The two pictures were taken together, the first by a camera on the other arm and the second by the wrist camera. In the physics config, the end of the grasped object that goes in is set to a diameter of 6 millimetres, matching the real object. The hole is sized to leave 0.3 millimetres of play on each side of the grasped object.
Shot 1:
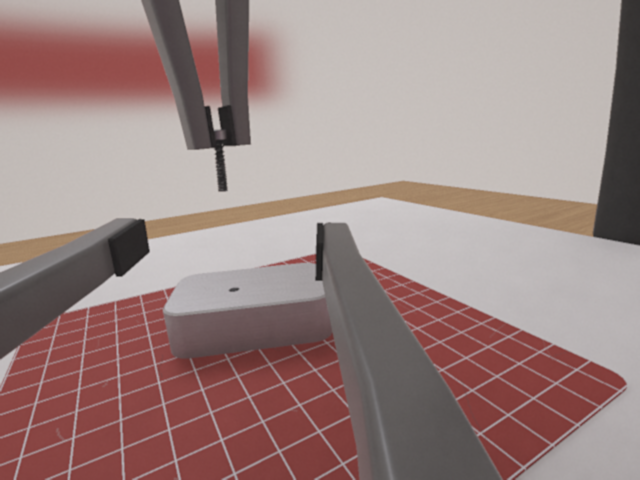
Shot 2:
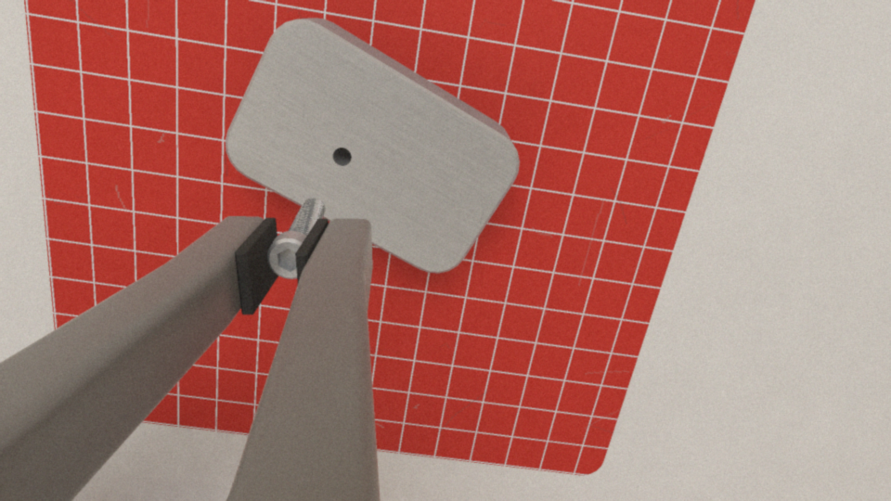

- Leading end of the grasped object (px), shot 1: x=223, y=191
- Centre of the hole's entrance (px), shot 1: x=234, y=289
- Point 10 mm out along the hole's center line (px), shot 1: x=232, y=274
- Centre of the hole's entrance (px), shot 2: x=342, y=156
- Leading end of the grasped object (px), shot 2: x=314, y=207
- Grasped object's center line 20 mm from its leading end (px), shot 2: x=300, y=236
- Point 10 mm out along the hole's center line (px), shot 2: x=337, y=163
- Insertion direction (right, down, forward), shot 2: [-0.01, -0.38, 0.93]
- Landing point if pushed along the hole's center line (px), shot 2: x=346, y=155
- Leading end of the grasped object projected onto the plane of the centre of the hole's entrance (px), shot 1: x=236, y=288
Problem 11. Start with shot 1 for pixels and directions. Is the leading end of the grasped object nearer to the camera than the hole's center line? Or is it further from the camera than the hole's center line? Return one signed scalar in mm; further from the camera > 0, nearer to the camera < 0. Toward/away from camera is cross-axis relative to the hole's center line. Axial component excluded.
1.2
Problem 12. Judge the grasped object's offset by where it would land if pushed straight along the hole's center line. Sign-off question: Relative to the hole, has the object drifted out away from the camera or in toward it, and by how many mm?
Out away from the camera, 1.2 mm
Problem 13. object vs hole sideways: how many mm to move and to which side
1.2 mm, left
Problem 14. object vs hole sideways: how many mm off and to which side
1.2 mm, right
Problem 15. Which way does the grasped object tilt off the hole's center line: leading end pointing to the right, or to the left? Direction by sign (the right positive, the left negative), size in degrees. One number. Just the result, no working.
-2
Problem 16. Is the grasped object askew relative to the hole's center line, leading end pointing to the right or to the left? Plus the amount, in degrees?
2° left
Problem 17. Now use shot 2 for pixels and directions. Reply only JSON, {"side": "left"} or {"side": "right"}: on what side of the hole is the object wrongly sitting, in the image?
{"side": "right"}
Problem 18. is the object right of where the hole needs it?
yes
